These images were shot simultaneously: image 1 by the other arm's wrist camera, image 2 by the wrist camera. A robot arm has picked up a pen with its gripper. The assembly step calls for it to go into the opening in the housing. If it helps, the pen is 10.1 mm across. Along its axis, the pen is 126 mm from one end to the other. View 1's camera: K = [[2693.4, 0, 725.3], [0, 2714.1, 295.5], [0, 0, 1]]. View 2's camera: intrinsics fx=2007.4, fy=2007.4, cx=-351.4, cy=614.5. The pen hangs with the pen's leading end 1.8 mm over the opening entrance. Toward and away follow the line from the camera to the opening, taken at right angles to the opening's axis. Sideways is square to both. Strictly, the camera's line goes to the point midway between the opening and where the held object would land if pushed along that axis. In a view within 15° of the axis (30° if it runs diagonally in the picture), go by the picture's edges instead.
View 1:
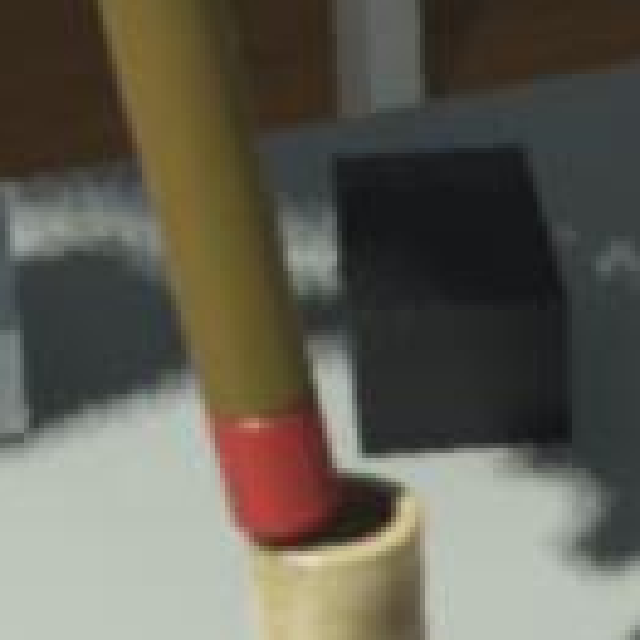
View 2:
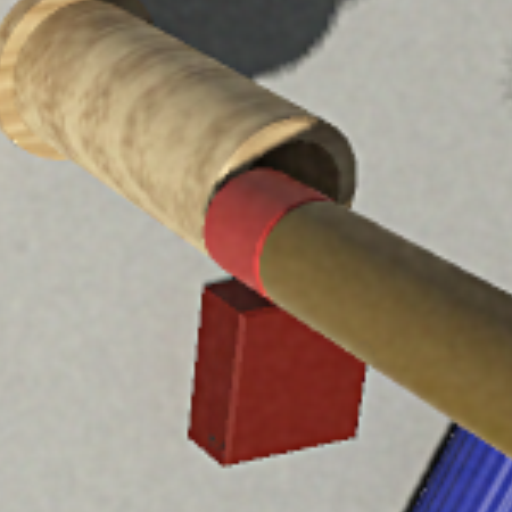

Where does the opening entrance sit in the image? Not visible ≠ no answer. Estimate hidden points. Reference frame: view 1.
(333, 512)

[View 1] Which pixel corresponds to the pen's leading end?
(289, 514)

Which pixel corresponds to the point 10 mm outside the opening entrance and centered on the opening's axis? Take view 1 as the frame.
(327, 416)

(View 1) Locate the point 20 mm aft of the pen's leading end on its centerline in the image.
(240, 316)

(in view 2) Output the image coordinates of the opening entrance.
(284, 201)

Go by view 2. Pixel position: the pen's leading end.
(249, 219)

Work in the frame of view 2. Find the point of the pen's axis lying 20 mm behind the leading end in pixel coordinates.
(353, 281)

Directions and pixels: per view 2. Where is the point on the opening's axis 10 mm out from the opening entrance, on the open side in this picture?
(344, 239)

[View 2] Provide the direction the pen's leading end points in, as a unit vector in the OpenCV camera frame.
[-0.18, -0.44, 0.88]

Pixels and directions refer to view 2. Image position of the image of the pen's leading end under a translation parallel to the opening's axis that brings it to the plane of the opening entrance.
(239, 212)

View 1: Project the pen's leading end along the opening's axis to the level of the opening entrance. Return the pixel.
(290, 532)

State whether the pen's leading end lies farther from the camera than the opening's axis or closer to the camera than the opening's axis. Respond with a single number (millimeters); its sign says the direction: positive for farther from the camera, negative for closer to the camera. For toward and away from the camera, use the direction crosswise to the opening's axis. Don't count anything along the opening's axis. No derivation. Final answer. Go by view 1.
-2.8

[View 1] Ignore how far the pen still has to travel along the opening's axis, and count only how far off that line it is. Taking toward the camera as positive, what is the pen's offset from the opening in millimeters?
2.8 mm

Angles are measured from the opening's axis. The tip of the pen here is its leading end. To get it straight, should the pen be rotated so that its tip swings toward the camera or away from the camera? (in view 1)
Away from the camera

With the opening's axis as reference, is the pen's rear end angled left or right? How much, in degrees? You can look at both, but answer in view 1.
9° left

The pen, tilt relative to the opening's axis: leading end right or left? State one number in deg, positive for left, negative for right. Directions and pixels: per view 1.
-9

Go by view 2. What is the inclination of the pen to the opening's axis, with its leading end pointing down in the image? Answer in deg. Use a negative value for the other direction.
1
